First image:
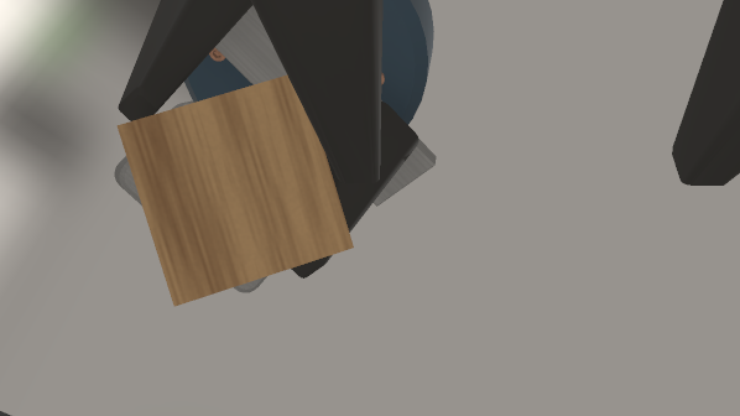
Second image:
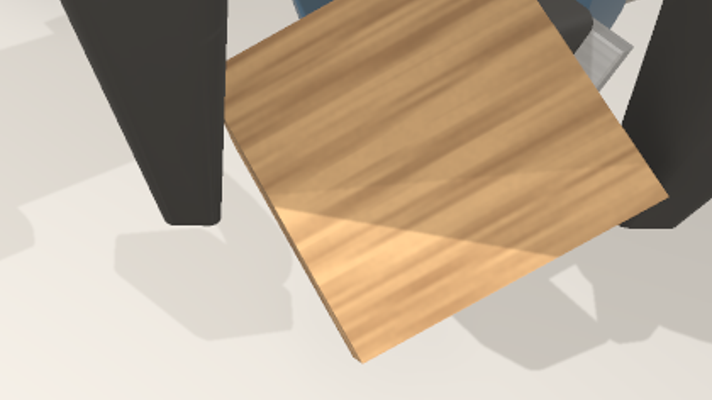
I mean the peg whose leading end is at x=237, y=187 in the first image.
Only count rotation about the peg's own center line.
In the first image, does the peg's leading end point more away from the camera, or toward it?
toward
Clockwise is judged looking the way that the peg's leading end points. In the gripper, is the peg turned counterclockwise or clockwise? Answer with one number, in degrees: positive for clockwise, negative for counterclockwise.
-29
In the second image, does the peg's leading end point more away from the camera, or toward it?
away
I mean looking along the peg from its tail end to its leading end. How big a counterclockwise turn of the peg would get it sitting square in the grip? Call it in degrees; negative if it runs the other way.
-29
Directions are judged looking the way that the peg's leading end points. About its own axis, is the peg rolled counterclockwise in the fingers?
yes
